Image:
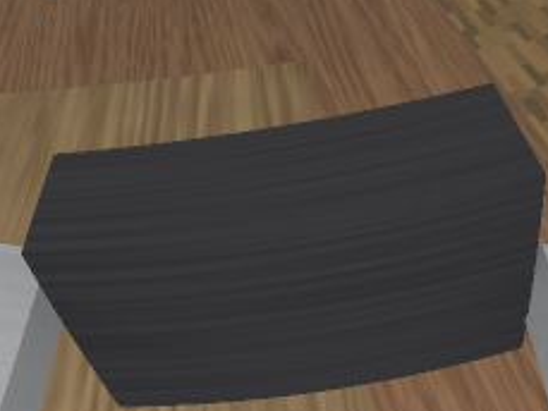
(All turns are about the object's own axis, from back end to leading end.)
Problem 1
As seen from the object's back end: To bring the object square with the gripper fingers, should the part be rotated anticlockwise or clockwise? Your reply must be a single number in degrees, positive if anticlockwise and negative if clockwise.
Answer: -11
